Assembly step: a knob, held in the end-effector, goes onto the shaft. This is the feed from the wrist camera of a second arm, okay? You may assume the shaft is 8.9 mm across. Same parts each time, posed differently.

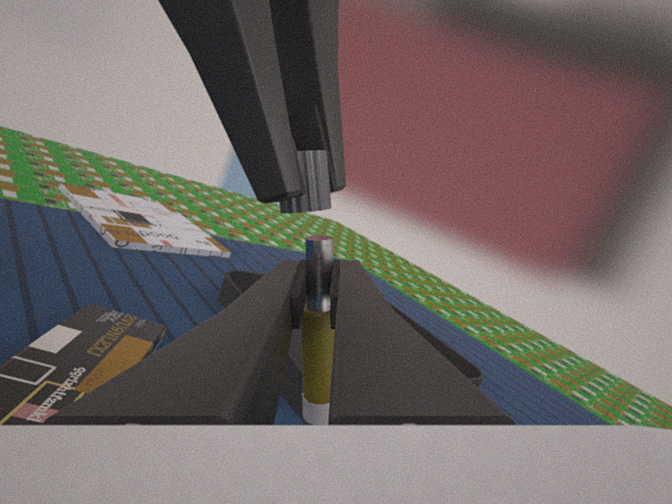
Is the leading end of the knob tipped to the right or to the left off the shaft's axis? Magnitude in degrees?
5° right
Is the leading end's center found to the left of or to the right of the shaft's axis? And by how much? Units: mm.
3.9 mm left
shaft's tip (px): (318, 237)
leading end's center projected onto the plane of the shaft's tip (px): (306, 239)
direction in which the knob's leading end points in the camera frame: [0.08, 0.98, 0.19]

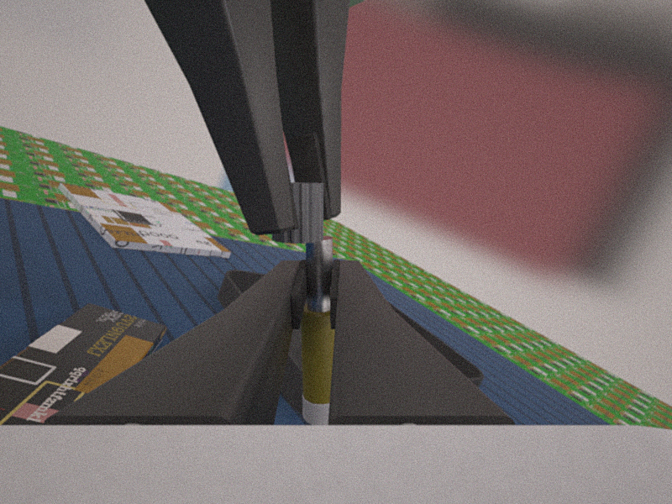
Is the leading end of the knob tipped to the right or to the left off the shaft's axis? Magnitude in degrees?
1° left
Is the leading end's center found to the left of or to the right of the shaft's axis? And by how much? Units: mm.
6.8 mm left
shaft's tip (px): (318, 237)
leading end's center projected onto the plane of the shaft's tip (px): (297, 240)
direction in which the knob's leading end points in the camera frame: [-0.02, 0.98, 0.20]

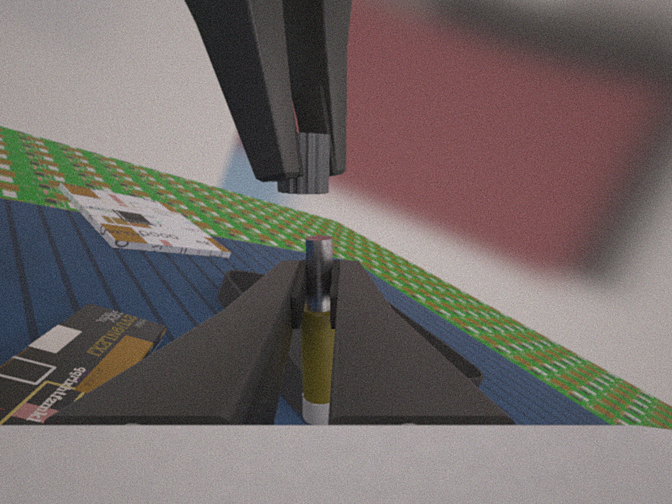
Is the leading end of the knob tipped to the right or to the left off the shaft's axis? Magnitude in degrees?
2° left
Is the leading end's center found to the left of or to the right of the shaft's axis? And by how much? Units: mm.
4.7 mm left
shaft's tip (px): (318, 237)
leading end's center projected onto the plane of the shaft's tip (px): (304, 238)
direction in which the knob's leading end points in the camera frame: [-0.03, 0.97, 0.25]

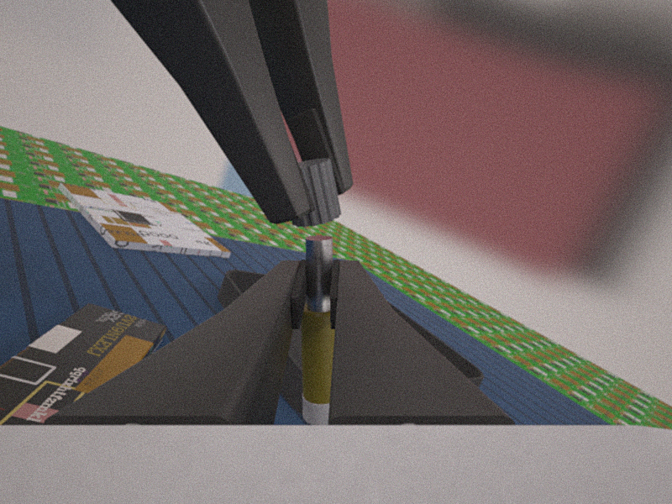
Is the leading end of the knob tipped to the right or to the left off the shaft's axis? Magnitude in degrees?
11° right
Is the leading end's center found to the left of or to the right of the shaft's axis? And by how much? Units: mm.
0.6 mm left
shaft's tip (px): (318, 237)
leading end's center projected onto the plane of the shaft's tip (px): (317, 238)
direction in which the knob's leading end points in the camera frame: [0.19, 0.92, 0.36]

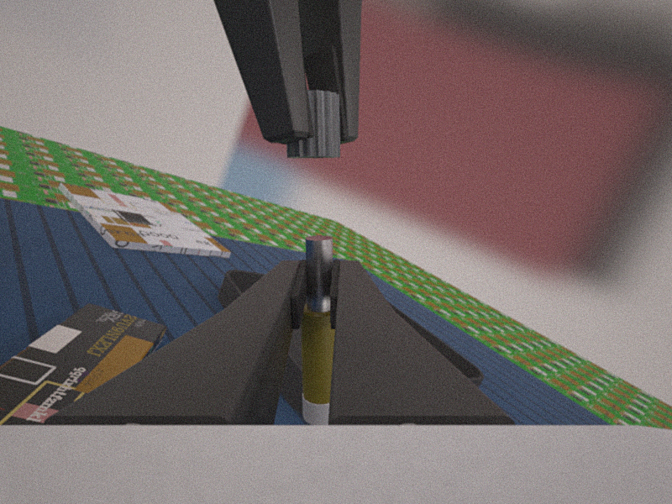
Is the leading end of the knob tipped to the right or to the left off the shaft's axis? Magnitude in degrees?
1° right
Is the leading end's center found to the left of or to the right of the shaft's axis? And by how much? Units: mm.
1.2 mm left
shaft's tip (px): (318, 237)
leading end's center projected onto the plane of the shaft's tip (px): (315, 240)
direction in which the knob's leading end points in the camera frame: [0.02, 0.98, 0.21]

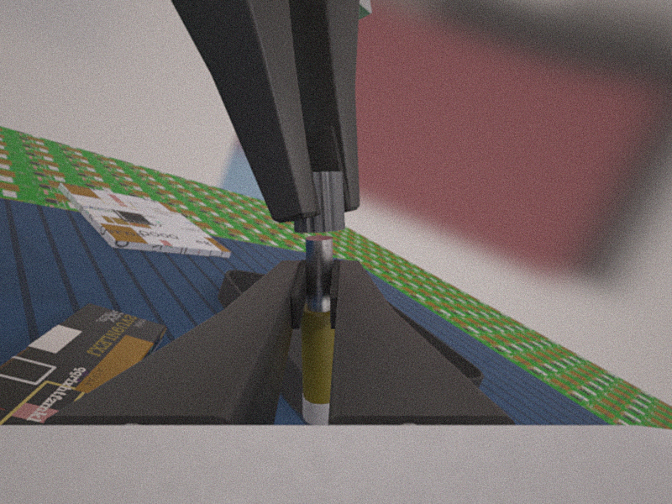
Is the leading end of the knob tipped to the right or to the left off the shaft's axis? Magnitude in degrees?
3° right
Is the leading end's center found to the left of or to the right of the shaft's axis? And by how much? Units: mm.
0.3 mm right
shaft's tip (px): (318, 237)
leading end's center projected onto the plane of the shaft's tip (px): (319, 240)
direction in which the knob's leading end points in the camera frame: [0.06, 0.99, 0.16]

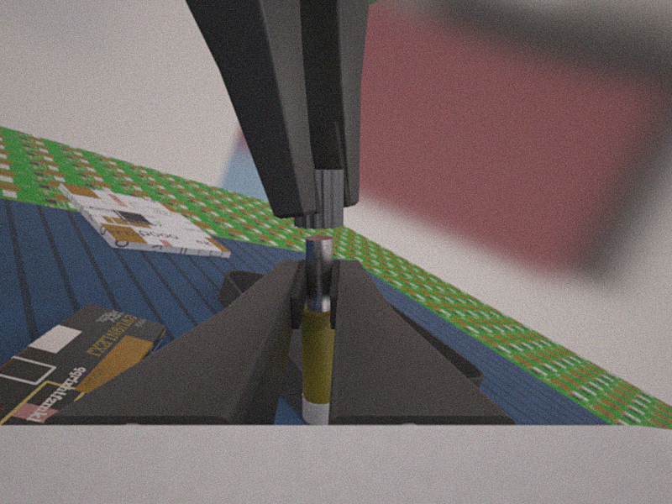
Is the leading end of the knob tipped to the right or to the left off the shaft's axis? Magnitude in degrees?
0°
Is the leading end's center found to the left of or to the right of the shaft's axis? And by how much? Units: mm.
0.0 mm
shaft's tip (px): (318, 237)
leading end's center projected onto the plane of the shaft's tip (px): (318, 237)
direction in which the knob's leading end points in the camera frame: [0.00, 0.97, 0.23]

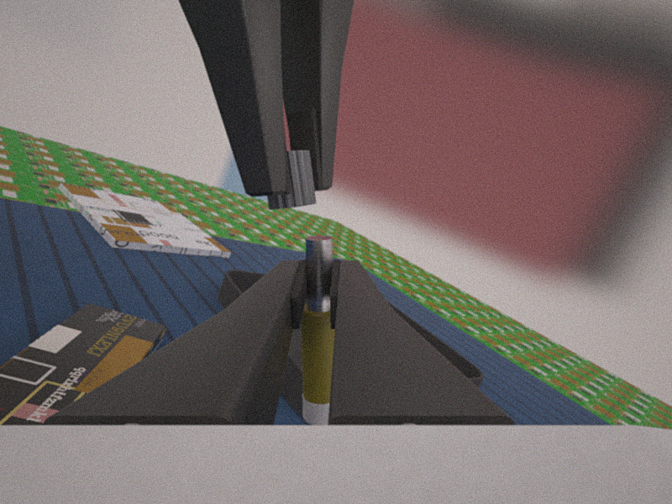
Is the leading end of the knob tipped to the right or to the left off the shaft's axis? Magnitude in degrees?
7° right
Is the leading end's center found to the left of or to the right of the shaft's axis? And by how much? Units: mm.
8.4 mm left
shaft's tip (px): (318, 237)
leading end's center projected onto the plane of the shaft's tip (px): (293, 234)
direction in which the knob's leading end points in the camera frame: [0.12, 0.98, 0.18]
